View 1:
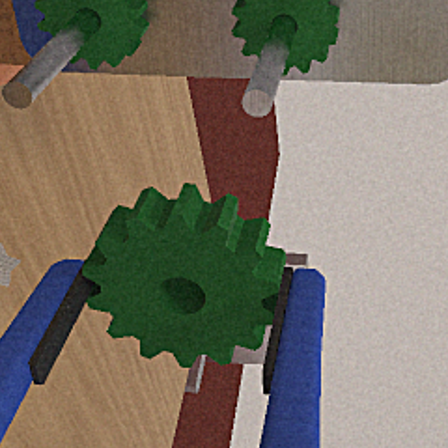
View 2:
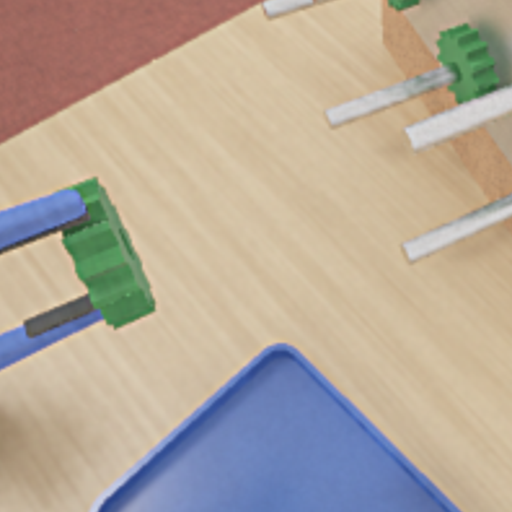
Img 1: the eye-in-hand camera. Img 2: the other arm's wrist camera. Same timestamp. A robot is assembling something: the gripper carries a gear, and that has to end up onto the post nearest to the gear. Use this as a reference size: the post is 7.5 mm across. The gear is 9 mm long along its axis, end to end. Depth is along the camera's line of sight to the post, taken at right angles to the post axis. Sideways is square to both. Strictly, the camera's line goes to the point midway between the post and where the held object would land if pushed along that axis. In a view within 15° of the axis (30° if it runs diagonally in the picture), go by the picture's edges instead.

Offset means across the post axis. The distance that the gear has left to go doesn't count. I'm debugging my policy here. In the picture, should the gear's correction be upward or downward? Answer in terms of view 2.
Downward
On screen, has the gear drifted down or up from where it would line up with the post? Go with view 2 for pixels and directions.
Up
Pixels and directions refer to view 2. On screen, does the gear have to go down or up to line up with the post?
Down
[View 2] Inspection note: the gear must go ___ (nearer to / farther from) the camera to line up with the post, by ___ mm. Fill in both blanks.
Nearer to, 2 mm
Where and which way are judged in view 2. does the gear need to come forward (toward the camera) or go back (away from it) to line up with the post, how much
forward, 2 mm
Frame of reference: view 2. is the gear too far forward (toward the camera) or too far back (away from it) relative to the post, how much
too far back, 2 mm
